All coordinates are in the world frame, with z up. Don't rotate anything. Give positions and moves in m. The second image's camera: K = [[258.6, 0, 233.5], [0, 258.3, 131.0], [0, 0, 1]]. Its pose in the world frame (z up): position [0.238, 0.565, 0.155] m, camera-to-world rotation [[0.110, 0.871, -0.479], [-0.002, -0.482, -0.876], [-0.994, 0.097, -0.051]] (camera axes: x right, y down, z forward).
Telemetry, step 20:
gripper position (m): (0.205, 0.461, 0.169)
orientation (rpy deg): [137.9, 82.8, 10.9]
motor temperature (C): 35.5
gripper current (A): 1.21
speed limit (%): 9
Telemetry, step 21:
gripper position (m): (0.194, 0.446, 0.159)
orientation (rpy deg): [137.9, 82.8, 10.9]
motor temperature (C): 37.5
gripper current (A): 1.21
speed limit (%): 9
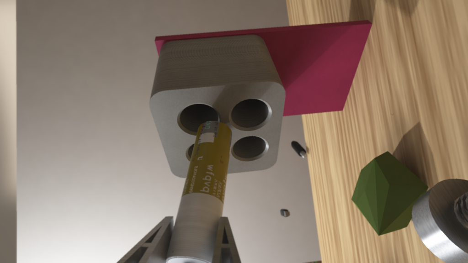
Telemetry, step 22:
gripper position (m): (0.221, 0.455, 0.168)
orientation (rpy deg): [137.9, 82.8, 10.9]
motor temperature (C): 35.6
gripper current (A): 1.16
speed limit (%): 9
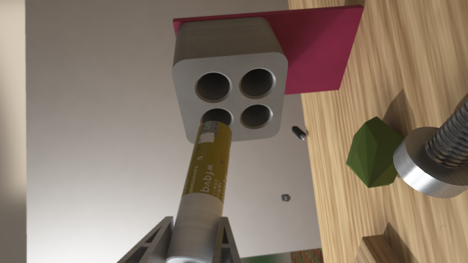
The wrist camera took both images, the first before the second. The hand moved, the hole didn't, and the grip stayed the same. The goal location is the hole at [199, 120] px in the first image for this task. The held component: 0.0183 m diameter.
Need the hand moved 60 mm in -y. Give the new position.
(0.221, 0.395, 0.168)
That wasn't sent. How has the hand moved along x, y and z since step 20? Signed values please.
(0.016, -0.006, -0.001)
